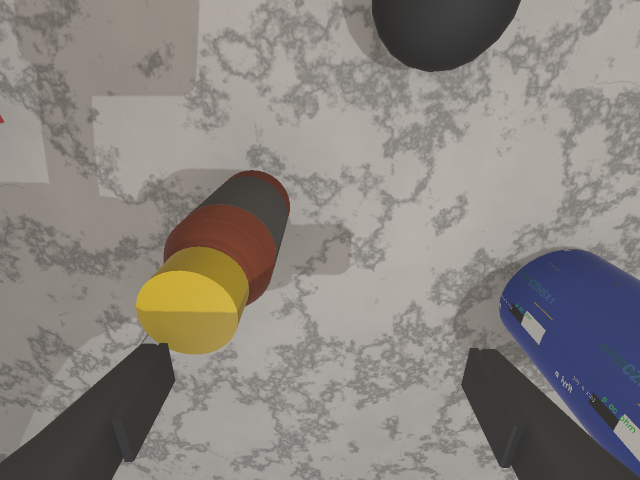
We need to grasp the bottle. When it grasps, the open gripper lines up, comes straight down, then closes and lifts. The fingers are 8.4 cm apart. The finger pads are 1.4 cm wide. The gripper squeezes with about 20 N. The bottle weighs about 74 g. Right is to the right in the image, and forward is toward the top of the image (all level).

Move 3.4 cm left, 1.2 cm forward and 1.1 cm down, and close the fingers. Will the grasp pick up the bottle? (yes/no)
yes

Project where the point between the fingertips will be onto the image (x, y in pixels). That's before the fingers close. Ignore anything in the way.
[206, 308]

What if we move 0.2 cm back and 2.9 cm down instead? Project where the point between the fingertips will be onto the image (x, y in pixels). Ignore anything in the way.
[319, 308]

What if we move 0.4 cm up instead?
[318, 374]

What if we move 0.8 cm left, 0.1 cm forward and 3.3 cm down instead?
[297, 297]

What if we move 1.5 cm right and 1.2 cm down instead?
[364, 336]

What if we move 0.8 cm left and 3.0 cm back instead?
[294, 434]

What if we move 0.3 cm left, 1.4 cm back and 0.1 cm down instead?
[307, 394]
